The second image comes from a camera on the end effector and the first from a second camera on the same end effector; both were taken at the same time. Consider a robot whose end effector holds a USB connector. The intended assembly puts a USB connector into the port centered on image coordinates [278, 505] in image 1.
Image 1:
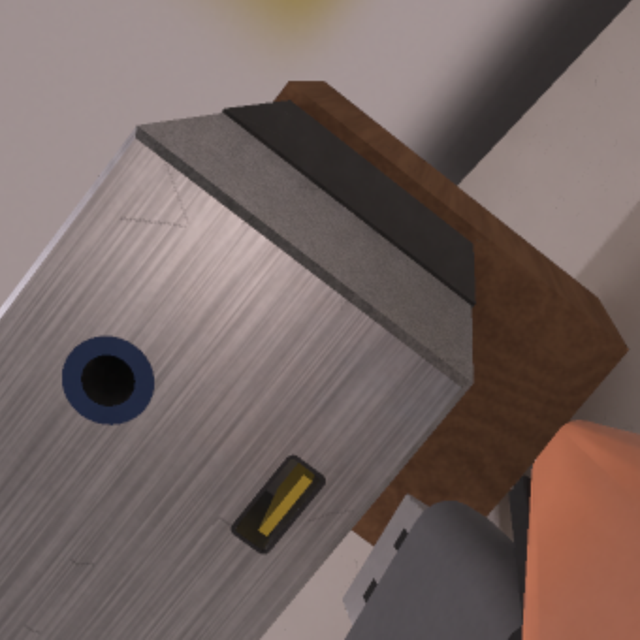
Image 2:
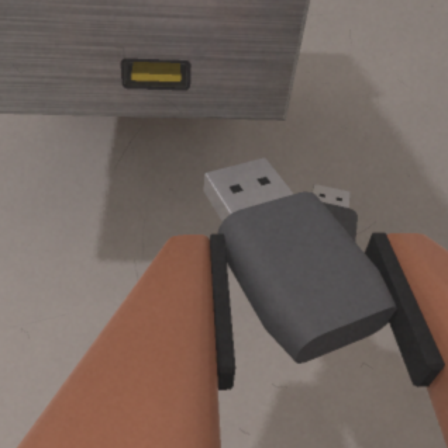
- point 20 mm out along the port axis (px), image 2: (153, 125)
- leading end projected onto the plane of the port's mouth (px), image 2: (224, 121)
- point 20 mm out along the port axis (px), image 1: (234, 604)
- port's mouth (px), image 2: (156, 74)

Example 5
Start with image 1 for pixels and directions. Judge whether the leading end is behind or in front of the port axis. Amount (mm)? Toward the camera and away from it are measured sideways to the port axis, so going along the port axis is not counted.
10 mm in front
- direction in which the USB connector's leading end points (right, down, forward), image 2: [-0.39, -0.72, 0.57]

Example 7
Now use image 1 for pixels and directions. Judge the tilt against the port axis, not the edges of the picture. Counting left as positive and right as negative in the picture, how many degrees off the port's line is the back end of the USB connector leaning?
-13°

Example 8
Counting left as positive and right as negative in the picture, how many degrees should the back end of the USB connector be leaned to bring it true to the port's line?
13°

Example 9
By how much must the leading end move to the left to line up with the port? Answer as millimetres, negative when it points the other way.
+14
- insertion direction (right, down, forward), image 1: [0.00, -0.13, 0.99]

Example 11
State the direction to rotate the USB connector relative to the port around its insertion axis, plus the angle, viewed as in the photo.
clockwise, 3°
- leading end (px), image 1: (391, 555)
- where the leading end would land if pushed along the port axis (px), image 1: (406, 466)
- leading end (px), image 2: (234, 173)

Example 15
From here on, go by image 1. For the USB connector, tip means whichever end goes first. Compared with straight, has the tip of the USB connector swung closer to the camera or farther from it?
farther

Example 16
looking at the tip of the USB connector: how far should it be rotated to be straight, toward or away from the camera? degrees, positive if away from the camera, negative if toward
-17°
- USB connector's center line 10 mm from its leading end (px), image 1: (415, 593)
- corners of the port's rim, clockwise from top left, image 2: (123, 61), (188, 63), (187, 87), (124, 85)
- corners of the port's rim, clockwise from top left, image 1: (292, 457), (322, 480), (264, 551), (233, 529)

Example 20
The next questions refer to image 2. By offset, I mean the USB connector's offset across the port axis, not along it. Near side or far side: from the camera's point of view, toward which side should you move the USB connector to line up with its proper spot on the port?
Near side

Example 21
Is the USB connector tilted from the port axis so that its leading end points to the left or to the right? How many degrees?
19 degrees left
